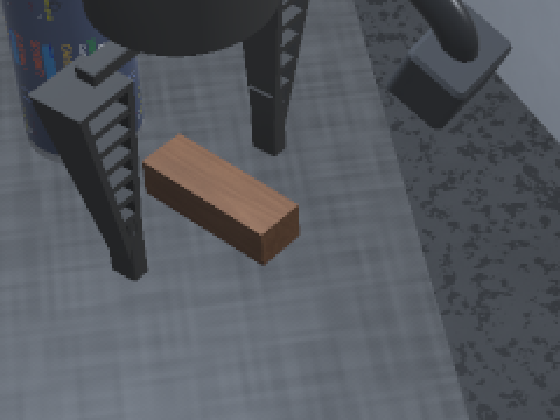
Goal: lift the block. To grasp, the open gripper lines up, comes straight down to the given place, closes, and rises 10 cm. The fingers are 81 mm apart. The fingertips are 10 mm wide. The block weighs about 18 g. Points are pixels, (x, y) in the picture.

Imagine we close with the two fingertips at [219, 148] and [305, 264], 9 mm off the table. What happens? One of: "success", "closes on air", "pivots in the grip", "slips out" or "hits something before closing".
slips out
